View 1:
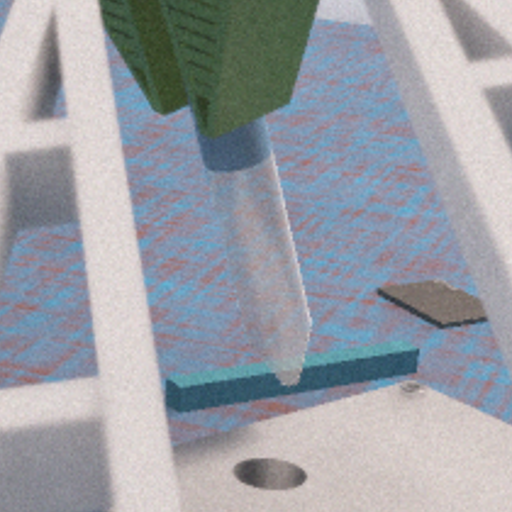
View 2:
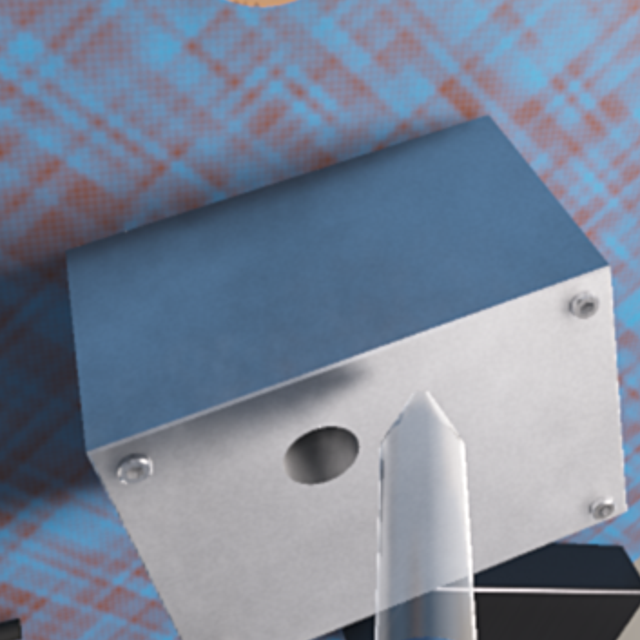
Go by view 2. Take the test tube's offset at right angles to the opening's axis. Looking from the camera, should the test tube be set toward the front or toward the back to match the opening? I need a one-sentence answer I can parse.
It should be set toward the back.
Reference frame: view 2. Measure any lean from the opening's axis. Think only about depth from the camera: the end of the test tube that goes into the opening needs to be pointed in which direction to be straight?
Toward the camera
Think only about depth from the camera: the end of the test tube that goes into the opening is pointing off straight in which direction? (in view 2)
Away from the camera
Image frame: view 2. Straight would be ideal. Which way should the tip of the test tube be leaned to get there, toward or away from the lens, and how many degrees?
Toward the lens, 6.0°
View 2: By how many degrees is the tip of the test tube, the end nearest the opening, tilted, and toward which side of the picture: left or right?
17.1° to the right
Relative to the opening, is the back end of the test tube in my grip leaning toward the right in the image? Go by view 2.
No
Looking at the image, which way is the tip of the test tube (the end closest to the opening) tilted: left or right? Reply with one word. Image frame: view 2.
right
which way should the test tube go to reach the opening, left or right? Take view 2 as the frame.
left
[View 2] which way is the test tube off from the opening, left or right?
right
